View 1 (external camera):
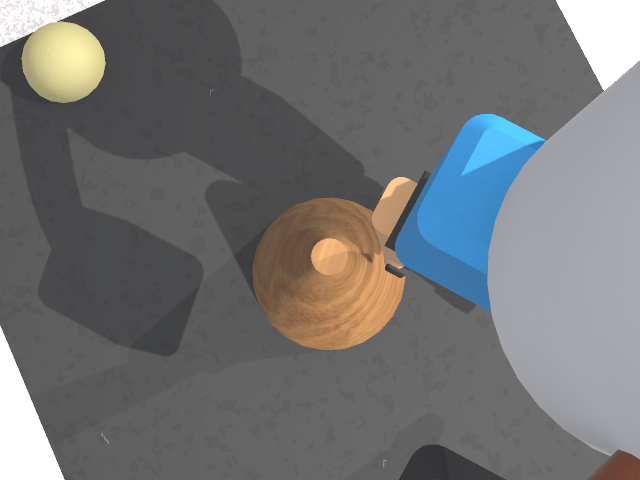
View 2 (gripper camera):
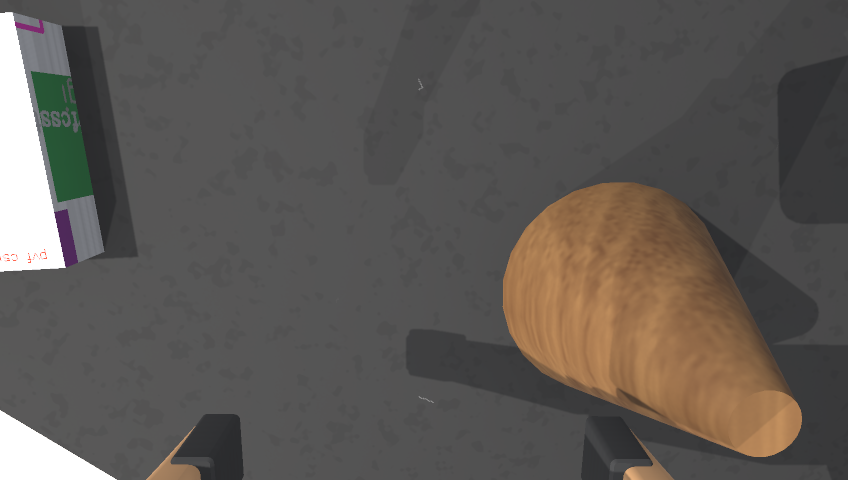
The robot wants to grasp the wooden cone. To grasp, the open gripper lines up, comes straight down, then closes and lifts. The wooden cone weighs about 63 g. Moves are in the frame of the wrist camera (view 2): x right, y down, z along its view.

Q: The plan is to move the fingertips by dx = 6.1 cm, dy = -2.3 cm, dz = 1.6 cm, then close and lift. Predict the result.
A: It's held firmly, and lifts cleanly.

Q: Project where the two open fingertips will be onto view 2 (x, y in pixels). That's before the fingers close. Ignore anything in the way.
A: (532, 317) and (826, 320)
